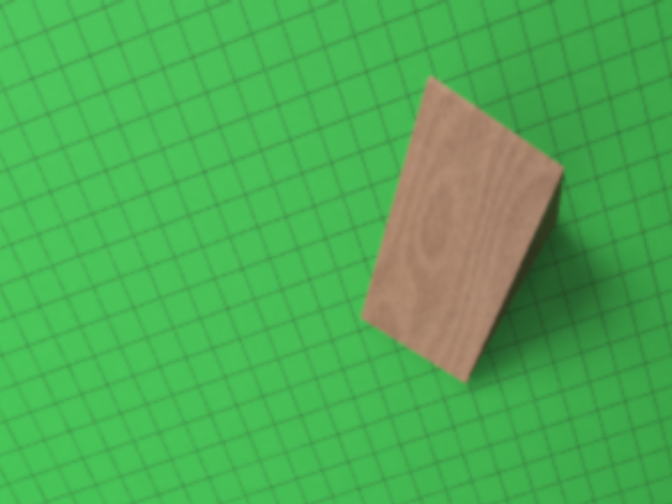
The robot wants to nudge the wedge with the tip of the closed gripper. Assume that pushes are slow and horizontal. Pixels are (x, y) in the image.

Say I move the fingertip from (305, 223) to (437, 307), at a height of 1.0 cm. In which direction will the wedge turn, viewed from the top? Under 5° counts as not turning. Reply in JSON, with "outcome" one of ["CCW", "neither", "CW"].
{"outcome": "CCW"}

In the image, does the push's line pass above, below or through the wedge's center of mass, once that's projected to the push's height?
Below it

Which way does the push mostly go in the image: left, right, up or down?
right
